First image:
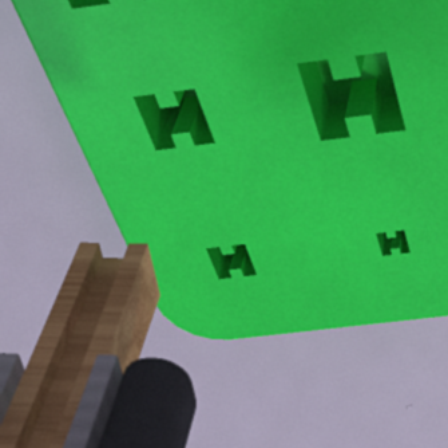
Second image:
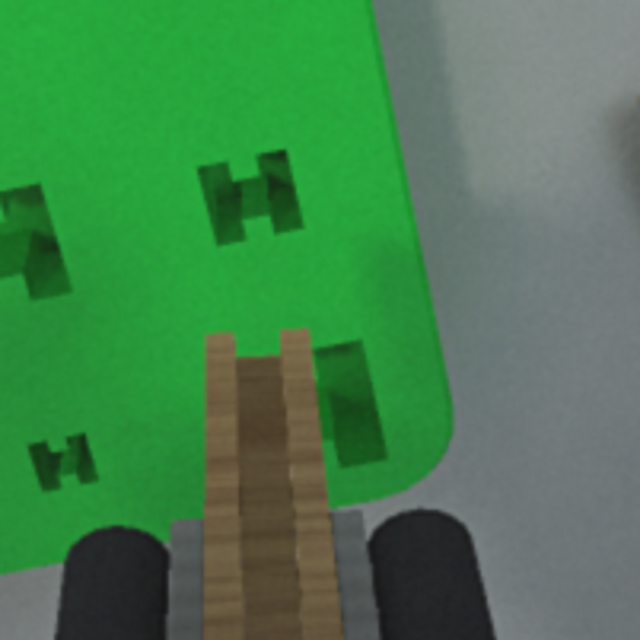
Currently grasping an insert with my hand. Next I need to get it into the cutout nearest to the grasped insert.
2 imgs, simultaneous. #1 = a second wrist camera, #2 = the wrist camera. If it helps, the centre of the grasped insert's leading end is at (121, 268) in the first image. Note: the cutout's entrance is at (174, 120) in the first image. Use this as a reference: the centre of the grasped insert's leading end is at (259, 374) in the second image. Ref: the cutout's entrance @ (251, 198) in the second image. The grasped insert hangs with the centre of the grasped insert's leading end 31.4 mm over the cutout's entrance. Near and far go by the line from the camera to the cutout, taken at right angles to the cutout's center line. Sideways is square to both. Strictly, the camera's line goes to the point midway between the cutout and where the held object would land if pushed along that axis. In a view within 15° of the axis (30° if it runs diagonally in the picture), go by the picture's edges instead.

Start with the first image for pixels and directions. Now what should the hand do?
Roll the insert 10° counterclockwise, as seen from its tail end. Then slide it straight in.
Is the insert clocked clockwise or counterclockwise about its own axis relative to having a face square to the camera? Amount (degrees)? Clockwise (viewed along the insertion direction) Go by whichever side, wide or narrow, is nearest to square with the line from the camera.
27° counterclockwise
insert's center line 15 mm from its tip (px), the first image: (88, 354)
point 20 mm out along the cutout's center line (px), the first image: (141, 207)
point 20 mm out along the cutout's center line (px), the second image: (257, 305)
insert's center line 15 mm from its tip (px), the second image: (265, 494)
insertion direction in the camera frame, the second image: [-0.03, -0.39, 0.92]
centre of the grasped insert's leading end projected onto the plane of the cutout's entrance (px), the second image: (249, 192)
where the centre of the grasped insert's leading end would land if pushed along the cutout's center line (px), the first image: (176, 124)
